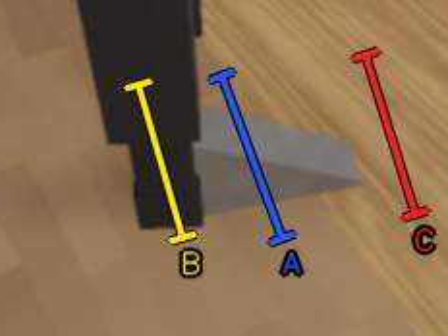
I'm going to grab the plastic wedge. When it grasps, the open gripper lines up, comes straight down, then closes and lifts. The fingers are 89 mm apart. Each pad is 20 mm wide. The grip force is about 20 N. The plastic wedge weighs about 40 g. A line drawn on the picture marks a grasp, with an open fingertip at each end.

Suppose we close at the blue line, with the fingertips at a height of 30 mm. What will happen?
It's held firmly, and lifts cleanly.
